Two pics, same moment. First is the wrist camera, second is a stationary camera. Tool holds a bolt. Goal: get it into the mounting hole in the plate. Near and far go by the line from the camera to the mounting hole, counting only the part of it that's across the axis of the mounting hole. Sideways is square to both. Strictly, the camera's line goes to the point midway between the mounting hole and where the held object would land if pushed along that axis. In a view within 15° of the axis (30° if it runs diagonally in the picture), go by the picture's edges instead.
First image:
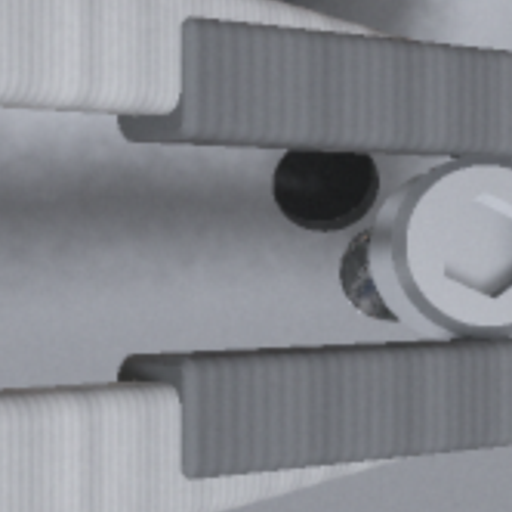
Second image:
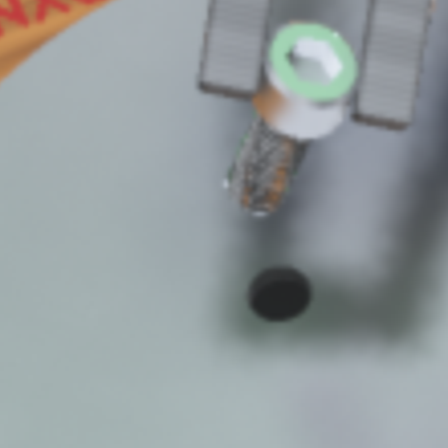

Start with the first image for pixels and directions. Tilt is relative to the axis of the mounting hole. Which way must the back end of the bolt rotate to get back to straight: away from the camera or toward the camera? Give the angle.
Away from the camera, 18.2°
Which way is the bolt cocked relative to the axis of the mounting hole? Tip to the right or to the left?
left
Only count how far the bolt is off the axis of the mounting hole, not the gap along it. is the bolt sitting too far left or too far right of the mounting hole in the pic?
too far right
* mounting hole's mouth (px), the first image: (326, 183)
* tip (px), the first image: (389, 272)
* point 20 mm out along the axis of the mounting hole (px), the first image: (365, 251)
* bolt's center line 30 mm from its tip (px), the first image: (488, 246)
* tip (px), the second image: (254, 188)
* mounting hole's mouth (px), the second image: (279, 294)
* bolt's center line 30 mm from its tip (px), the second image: (313, 62)
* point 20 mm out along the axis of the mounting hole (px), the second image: (260, 211)
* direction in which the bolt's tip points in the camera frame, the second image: [-0.35, 0.34, 0.88]
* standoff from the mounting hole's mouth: 26.3 mm
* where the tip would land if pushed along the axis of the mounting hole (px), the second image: (280, 298)
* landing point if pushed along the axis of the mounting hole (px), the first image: (335, 181)
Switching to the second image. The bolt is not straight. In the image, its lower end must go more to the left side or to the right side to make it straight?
right
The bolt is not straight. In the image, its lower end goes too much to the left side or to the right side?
left
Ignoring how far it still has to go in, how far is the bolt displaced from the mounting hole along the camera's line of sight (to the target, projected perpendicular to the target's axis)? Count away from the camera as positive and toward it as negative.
-0.8 mm
